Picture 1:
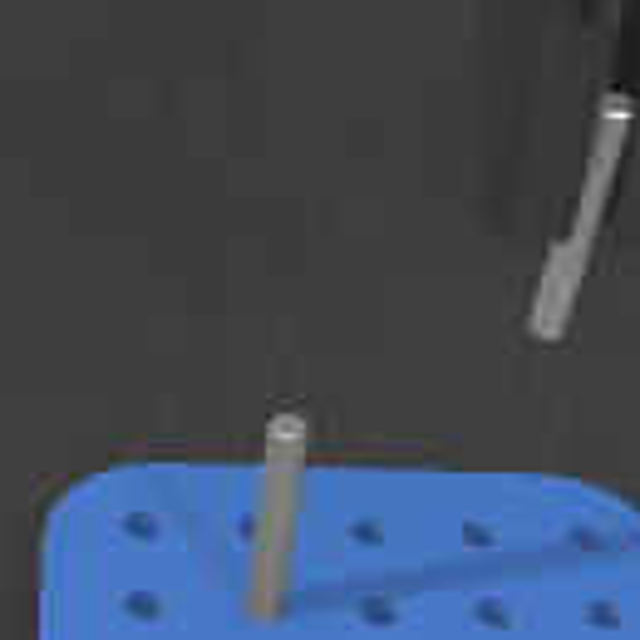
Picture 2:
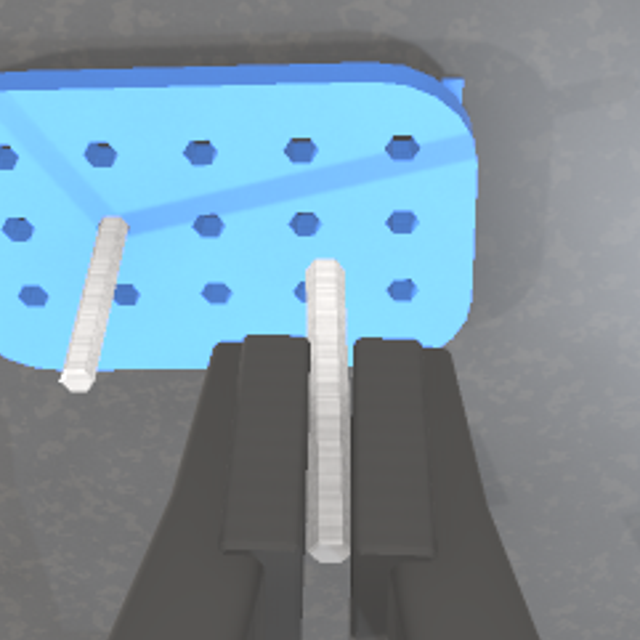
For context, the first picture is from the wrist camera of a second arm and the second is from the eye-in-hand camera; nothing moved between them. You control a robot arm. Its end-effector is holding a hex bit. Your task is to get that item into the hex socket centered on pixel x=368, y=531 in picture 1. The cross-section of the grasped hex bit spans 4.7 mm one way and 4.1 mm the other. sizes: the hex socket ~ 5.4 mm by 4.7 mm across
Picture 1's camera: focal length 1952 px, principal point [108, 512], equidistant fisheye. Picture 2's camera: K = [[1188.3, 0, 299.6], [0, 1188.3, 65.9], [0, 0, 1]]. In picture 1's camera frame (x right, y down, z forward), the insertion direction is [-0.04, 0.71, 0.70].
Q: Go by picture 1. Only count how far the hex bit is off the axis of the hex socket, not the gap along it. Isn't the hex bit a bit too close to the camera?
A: No
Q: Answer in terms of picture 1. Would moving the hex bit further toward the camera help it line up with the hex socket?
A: Yes
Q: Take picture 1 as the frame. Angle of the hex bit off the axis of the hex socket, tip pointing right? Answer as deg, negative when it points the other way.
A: -3.0
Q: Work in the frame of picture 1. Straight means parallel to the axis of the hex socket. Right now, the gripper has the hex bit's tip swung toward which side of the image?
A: Left
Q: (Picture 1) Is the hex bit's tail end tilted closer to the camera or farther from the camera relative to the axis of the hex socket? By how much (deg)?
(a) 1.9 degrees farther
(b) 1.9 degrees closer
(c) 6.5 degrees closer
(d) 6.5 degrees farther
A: c
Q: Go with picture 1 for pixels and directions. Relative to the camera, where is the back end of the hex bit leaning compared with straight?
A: Toward the camera
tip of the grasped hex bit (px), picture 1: [545, 328]
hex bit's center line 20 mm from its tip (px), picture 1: [583, 211]
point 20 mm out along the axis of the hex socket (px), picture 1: [389, 417]
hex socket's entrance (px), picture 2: [200, 152]
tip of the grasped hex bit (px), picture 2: [325, 267]
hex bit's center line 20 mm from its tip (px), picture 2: [328, 408]
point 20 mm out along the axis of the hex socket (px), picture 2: [186, 243]
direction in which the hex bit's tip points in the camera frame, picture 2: [0.00, -0.64, 0.76]
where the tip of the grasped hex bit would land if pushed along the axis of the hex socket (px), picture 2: [326, 120]
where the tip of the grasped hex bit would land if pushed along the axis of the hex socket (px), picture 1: [501, 506]
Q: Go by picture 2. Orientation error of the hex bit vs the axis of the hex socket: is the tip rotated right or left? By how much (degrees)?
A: 2.0 degrees left
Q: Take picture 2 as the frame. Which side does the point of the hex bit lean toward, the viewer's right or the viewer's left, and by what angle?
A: The viewer's left, 2.0°
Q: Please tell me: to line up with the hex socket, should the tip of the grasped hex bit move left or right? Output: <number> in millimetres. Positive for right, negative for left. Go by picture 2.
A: -17.9
